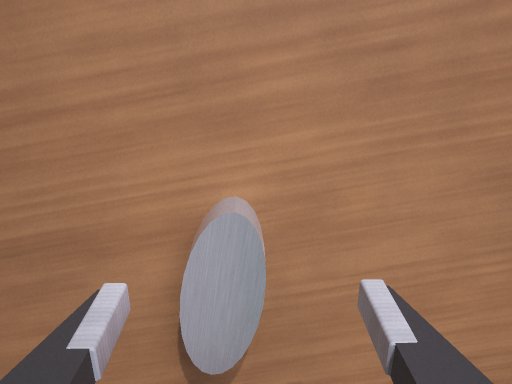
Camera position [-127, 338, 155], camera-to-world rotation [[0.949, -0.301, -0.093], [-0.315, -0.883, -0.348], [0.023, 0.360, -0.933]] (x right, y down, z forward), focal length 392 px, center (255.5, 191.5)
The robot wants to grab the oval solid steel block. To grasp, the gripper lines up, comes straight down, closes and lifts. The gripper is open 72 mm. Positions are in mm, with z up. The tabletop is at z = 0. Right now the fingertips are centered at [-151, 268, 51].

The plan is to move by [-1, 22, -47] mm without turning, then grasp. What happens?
The fingers miss it, and close on air.
